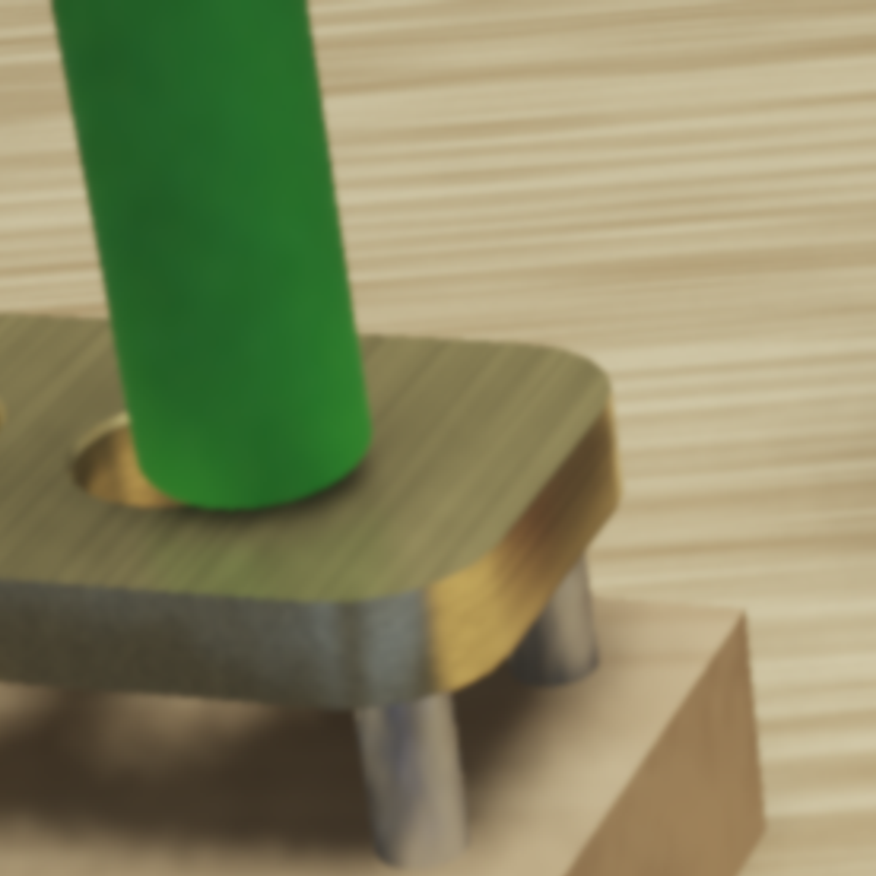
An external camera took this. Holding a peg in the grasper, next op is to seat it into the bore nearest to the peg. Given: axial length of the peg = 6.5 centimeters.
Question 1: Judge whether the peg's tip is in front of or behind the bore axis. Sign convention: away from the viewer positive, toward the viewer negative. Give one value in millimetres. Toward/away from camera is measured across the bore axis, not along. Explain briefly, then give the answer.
Leading end at (253, 441), bore at (192, 449)
Gap along the axis ≈ 2.0 mm
Pushed straight in, it lands at (259, 476)
Its miss has a component of 35.2 px toward the viewer
Scale that way ≈ 7.88 px/mm
Offset = 35.2 / 7.88 = 4.5 mm
Final answer: -4.5
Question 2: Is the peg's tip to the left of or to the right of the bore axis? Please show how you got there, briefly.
Leading end at (253, 441), bore at (192, 449)
Gap along the axis ≈ 2.0 mm
Pushed straight in, it lands at (259, 476)
Its miss has a component of 62.2 px to the right
Scale that way ≈ 19.07 px/mm
Offset = 62.2 / 19.07 = 3.3 mm
Final answer: right
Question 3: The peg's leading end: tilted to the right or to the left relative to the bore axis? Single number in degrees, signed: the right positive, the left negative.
1
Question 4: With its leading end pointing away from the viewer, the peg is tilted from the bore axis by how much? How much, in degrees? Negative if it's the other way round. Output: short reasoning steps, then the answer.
If it were straight, the peg would be seen about 66° from end-on
It's seen about 58° from end-on
Its top leans 66 - 58 = 8° toward the viewer, so its leading end points away from the viewer
Final answer: 8
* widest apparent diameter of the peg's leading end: 238 px
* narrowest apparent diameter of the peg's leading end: 128 px
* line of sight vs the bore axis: 66°
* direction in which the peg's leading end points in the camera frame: [0.06, 0.75, 0.66]
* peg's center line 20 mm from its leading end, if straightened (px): (198, 76)
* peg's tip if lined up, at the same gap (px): (186, 415)
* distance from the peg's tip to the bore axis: 5.5 mm
